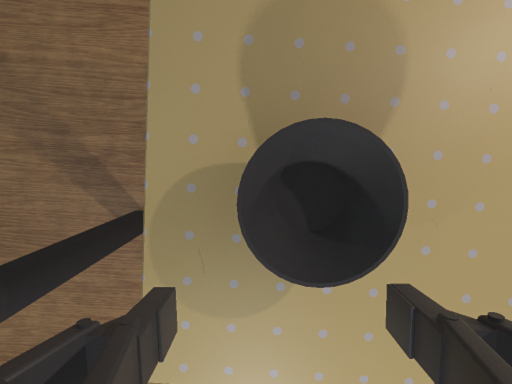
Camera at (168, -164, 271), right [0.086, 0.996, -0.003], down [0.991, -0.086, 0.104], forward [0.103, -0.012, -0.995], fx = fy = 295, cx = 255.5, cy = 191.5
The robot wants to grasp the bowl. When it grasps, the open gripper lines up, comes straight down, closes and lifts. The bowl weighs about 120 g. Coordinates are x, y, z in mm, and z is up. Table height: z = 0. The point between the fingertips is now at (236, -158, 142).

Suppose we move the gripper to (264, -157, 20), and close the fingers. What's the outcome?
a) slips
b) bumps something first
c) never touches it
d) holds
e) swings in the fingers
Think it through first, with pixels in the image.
Open fingertips: (220, 270) and (329, 269)
Their height above the table: 20 mm
Way in: a finger hits the bowl at (340, 284).
Answer: b
